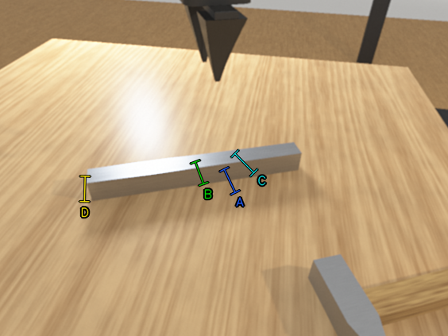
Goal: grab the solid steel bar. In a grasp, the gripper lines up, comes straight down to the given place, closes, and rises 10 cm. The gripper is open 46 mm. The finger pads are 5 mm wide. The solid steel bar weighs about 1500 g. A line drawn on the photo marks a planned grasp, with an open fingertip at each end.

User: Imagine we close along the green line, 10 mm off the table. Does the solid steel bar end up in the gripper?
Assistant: Yes.
